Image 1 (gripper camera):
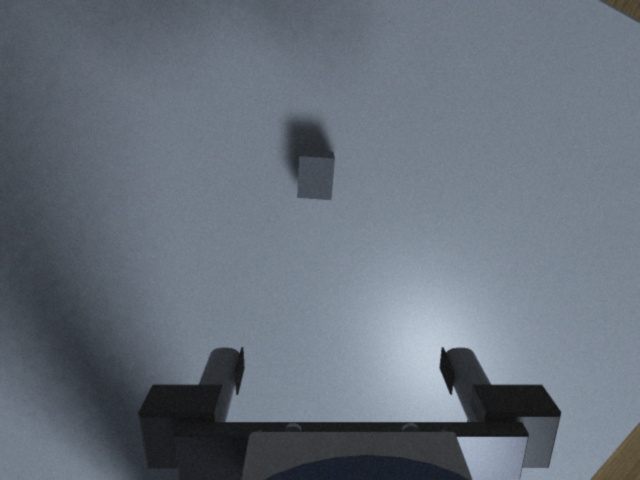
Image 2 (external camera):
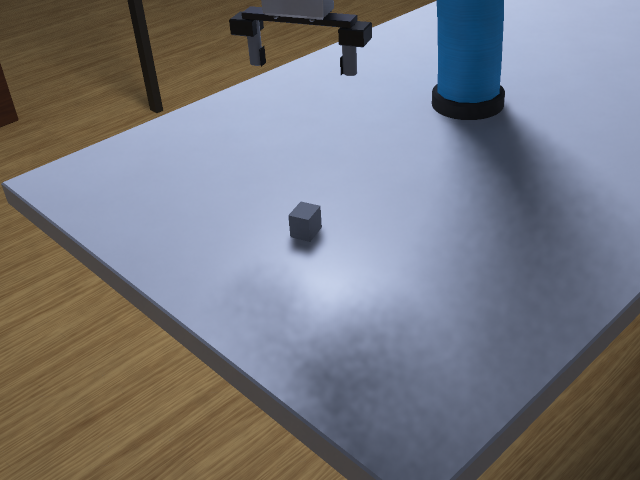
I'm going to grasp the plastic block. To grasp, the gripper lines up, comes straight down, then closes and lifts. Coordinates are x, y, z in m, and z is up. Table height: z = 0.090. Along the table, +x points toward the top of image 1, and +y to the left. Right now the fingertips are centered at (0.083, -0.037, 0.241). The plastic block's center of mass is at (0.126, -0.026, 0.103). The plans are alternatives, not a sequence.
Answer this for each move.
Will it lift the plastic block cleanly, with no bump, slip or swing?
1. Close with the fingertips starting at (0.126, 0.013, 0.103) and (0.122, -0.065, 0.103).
Yes.
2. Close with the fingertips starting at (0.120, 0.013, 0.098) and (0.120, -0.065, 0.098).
Yes.
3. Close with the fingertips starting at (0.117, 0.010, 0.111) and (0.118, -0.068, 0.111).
Yes.
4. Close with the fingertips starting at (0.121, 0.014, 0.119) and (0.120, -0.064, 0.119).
No.
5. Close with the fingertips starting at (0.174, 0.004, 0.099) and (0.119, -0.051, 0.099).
No.
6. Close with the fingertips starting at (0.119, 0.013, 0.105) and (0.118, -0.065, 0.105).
Yes.
